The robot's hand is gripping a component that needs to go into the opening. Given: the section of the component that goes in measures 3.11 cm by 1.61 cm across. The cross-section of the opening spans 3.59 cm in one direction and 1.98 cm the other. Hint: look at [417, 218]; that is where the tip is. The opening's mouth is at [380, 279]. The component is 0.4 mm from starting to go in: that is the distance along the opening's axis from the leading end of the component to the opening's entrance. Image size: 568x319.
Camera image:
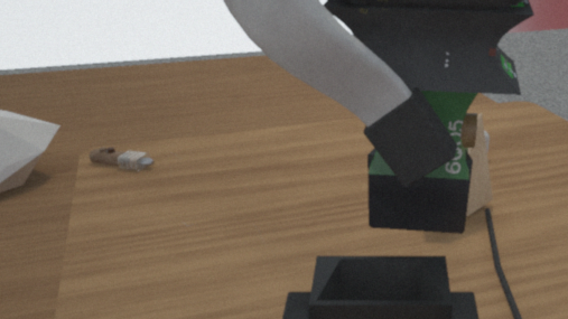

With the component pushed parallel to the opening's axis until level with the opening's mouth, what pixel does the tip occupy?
[417, 219]

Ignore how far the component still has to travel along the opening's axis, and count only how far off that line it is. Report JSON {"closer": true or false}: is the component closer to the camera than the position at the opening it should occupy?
{"closer": false}

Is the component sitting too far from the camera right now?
Yes

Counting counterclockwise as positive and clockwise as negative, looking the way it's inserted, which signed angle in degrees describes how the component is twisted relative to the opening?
-6°

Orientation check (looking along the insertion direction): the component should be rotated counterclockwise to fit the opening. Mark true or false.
True

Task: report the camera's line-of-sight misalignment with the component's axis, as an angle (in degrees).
60°

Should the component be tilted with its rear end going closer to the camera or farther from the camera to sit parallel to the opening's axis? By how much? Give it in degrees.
Closer, 1°

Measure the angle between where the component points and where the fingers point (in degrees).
38°

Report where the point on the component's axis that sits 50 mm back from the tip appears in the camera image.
[426, 59]

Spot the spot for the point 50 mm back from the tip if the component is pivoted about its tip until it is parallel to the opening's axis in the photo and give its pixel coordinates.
[424, 60]
